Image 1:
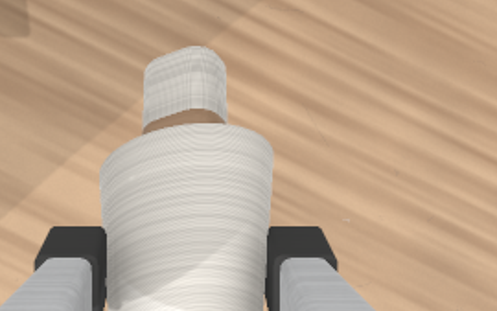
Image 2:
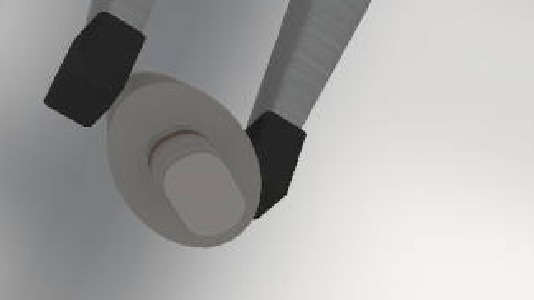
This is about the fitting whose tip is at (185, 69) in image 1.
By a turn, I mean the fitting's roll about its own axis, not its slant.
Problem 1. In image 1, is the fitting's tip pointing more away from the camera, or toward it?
away

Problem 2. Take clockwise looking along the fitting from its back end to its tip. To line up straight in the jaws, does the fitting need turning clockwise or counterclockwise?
clockwise

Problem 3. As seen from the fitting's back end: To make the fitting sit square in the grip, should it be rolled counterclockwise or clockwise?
clockwise

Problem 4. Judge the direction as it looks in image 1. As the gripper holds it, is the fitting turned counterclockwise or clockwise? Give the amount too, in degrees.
counterclockwise, 29°
